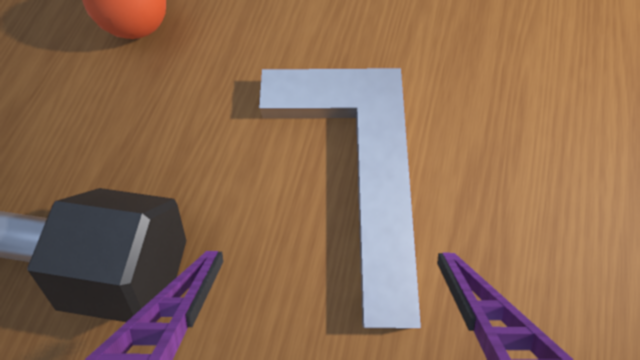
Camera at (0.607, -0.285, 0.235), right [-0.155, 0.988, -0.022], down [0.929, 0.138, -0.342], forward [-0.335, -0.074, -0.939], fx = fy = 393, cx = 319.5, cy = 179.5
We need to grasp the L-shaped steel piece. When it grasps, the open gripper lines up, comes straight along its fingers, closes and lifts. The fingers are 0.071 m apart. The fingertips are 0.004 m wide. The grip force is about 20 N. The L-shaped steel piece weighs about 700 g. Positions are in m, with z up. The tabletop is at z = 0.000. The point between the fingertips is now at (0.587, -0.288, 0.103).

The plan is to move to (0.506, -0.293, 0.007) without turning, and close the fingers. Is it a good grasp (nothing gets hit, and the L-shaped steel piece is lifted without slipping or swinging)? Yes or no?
No

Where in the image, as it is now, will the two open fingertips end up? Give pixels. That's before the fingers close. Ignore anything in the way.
(285, 152) and (397, 152)
